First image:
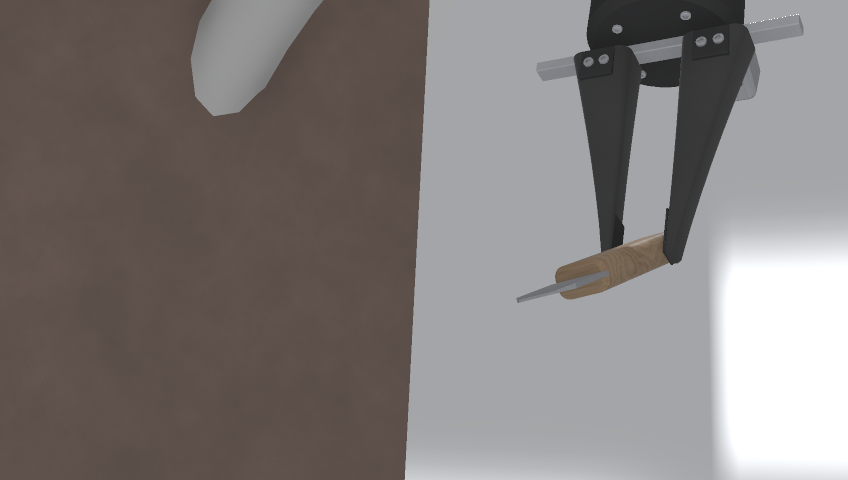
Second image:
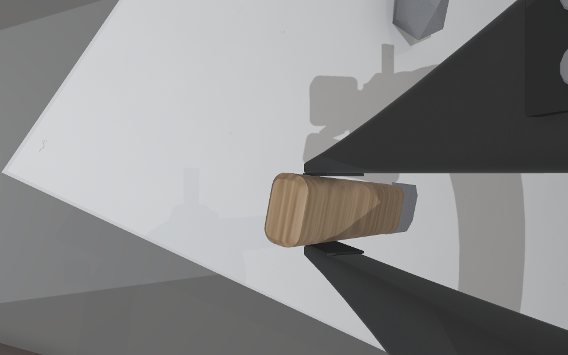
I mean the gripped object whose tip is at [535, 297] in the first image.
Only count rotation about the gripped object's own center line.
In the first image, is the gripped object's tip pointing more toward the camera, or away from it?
Toward
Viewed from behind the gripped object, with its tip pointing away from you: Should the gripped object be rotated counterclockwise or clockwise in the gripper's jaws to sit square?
Counterclockwise
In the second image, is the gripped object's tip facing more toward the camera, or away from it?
Away
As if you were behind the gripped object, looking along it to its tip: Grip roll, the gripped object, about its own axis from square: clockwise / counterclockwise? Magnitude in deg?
Clockwise, 10°
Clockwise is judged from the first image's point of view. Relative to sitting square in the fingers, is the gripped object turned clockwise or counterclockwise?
Counterclockwise
